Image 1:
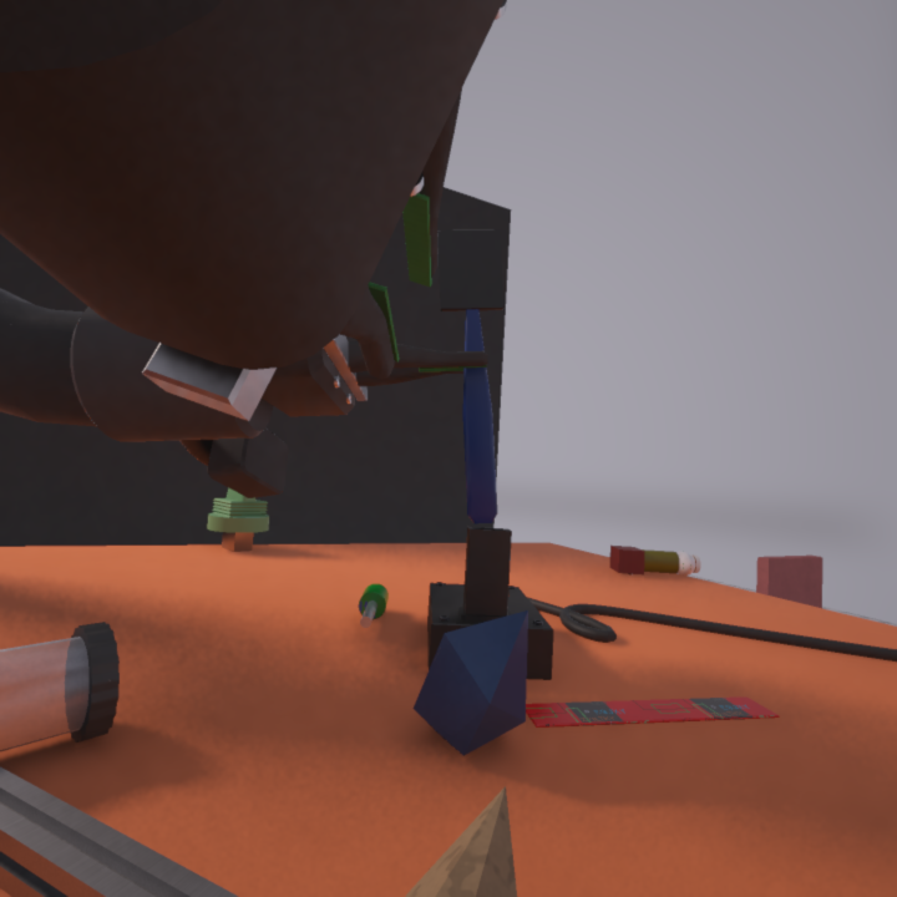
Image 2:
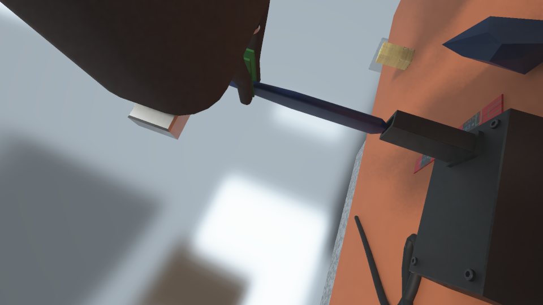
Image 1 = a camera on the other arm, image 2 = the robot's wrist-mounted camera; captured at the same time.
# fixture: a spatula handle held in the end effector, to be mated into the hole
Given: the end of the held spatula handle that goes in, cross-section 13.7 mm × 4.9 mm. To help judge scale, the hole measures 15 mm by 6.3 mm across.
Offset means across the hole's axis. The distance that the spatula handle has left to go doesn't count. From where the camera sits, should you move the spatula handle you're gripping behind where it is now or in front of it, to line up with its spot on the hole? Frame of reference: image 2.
Behind
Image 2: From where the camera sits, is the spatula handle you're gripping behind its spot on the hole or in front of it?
In front
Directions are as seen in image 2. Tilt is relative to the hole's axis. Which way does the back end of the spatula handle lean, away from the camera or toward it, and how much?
Toward the camera, 6.9 degrees.
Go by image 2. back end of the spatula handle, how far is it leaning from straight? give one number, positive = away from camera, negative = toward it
-6.9°
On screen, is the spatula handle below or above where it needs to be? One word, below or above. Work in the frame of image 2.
below
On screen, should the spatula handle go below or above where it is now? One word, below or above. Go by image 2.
above
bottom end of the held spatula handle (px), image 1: [483, 523]
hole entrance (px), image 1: [489, 528]
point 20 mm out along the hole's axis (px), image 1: [491, 483]
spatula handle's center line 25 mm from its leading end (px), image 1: [480, 467]
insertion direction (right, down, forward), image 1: [-0.06, 1.00, -0.05]
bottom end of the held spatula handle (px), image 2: [383, 129]
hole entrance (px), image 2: [387, 125]
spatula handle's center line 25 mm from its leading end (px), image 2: [337, 114]
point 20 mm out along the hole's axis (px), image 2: [350, 113]
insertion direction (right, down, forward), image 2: [0.92, 0.35, -0.19]
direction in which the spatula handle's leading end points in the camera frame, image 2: [0.94, 0.32, -0.08]
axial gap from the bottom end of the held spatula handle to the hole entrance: 1.9 mm
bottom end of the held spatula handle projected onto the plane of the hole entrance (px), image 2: [387, 130]
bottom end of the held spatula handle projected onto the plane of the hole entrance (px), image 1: [482, 527]
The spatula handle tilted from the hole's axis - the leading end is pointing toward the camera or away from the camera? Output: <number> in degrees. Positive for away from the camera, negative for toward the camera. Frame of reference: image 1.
-3.4
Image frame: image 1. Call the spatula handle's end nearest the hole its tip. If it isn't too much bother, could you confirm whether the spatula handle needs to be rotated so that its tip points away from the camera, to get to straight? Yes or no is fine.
Yes
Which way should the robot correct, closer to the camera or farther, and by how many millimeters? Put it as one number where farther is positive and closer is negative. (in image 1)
-3.8 mm
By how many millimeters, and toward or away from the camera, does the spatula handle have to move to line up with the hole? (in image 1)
3.8 mm toward the camera.
